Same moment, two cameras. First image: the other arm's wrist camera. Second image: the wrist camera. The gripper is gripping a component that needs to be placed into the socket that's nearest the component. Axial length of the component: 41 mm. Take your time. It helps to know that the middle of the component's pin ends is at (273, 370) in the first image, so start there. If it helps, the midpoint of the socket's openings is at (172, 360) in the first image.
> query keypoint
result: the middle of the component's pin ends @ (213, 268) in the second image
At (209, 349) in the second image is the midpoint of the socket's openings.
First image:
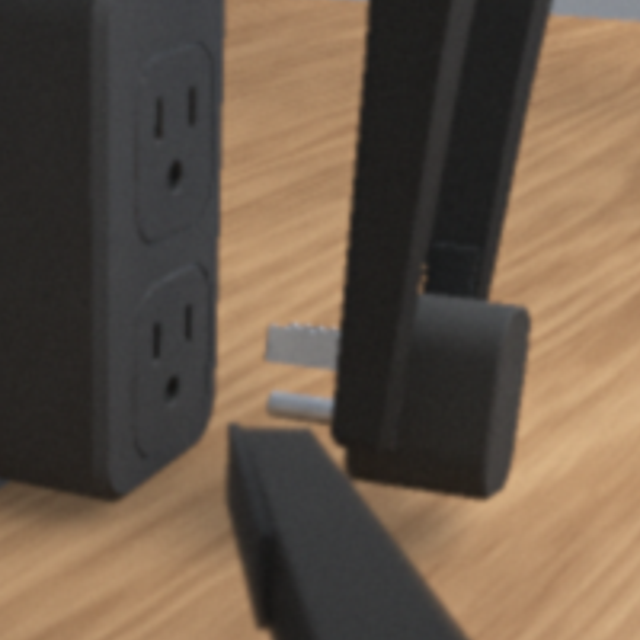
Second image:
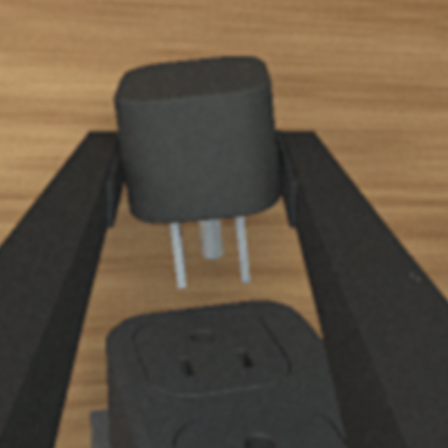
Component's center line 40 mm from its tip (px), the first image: (502, 402)
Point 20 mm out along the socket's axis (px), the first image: (274, 378)
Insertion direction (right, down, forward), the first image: [-0.87, -0.18, 0.46]
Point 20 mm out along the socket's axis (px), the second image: (209, 265)
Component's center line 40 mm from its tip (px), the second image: (192, 81)
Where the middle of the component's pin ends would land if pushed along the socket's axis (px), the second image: (213, 353)
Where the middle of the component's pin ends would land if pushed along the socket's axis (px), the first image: (171, 353)
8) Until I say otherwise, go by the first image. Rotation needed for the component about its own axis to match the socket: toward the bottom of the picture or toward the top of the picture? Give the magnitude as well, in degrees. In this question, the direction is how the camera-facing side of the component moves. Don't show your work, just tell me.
Down, 15°
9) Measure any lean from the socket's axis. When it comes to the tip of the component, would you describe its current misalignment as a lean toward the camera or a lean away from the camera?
Toward
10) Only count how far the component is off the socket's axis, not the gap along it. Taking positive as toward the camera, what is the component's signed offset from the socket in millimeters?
+0.9 mm
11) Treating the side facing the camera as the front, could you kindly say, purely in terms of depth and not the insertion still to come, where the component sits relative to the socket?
In front of it
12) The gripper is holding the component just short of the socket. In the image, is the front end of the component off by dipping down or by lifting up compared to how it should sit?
down
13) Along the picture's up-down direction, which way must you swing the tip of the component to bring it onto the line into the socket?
Upward
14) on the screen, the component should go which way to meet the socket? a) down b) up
a
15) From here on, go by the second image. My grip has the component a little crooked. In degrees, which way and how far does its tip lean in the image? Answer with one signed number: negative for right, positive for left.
-6°
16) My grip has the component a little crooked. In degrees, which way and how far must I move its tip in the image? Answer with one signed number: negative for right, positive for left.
6°
